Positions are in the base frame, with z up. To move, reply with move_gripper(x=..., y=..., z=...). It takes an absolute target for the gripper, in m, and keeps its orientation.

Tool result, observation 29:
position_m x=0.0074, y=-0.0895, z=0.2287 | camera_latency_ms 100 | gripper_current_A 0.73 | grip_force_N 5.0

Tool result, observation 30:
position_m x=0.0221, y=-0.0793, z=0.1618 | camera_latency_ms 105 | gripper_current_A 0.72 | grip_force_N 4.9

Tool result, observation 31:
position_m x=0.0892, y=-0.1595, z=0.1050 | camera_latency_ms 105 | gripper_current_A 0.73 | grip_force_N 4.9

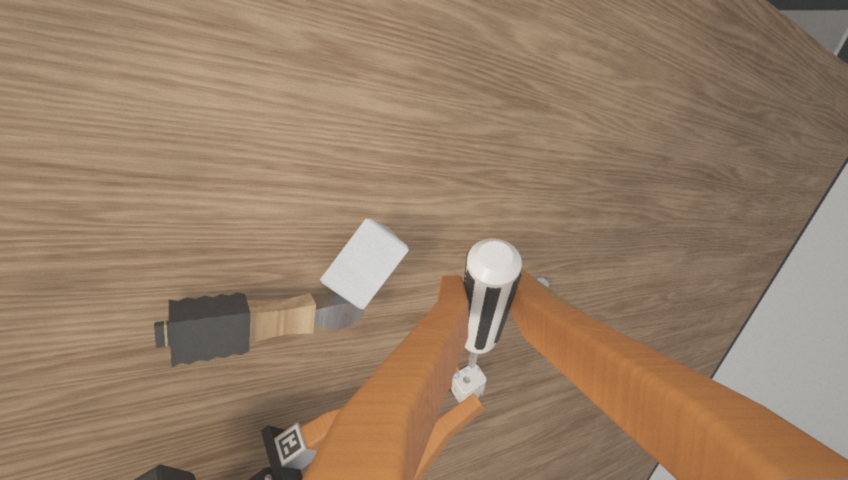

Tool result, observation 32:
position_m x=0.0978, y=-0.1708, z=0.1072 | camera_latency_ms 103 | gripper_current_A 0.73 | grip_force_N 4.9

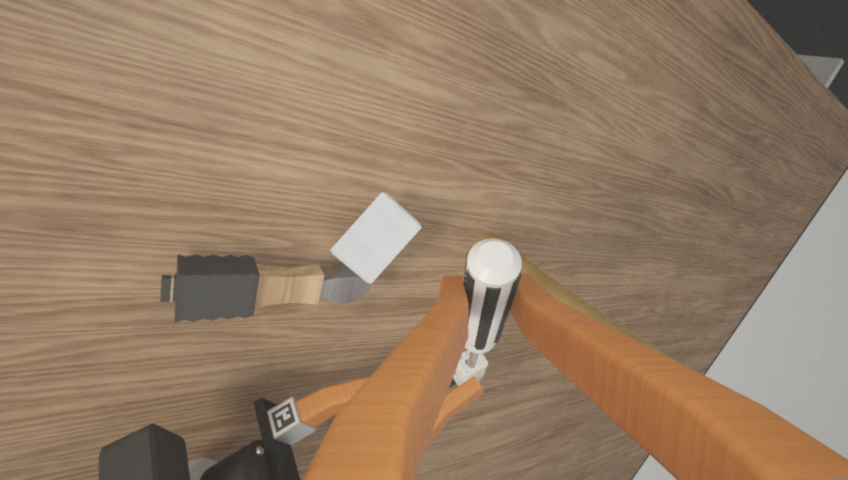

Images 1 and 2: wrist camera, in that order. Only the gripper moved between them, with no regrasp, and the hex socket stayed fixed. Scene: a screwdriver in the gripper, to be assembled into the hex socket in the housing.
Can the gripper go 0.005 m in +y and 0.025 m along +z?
move_gripper(x=0.0978, y=-0.1658, z=0.1322)
